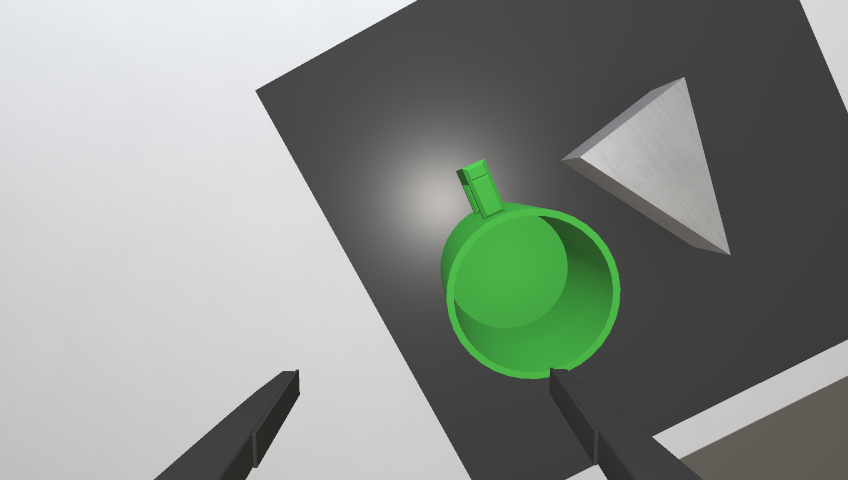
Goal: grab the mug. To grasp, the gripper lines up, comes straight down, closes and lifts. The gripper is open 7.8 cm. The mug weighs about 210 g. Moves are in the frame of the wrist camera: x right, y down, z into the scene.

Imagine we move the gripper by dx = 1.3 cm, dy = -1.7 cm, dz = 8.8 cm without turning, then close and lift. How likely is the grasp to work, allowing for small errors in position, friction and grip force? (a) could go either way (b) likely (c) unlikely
a
